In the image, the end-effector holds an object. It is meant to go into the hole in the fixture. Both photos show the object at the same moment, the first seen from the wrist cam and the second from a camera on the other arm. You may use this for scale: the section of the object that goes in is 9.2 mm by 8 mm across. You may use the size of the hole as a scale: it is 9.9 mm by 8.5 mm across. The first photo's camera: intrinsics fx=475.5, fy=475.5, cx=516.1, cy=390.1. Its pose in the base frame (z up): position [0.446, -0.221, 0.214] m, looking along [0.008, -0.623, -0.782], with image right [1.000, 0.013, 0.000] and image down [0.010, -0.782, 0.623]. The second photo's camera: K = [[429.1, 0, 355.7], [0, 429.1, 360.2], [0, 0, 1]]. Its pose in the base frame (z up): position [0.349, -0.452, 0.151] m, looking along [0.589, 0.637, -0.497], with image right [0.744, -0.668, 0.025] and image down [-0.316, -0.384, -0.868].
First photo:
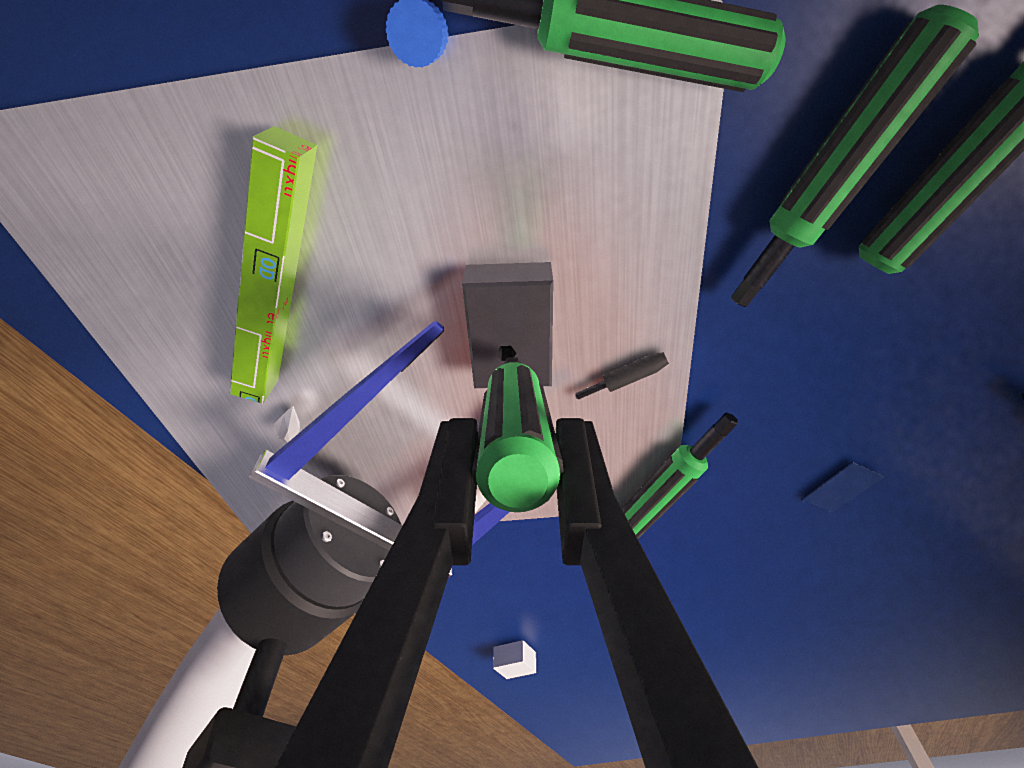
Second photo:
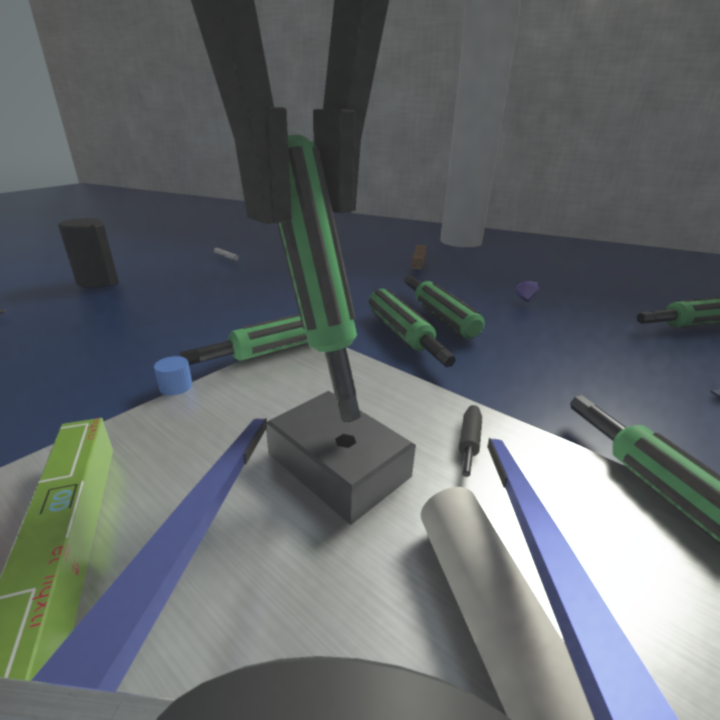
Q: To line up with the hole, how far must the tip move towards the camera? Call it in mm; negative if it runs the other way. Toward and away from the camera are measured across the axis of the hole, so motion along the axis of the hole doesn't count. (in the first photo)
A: -0.3
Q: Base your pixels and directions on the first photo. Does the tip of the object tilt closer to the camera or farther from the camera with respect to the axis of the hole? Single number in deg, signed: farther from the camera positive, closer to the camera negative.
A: +22
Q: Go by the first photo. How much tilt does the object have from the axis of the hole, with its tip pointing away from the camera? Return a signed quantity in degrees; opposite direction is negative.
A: +22
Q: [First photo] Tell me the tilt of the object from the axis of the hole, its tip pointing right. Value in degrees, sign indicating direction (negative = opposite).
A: -1
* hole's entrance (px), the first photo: (506, 353)
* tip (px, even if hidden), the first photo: (512, 365)
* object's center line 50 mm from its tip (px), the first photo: (514, 400)
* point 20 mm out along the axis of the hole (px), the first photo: (505, 379)
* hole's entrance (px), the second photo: (345, 440)
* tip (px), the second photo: (351, 418)
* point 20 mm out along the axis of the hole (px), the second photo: (346, 402)
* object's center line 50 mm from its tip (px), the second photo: (324, 302)
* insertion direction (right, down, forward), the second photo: [-0.03, 0.87, 0.50]
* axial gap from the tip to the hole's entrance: 10.2 mm
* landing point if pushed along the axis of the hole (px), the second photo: (350, 437)
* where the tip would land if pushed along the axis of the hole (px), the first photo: (512, 353)
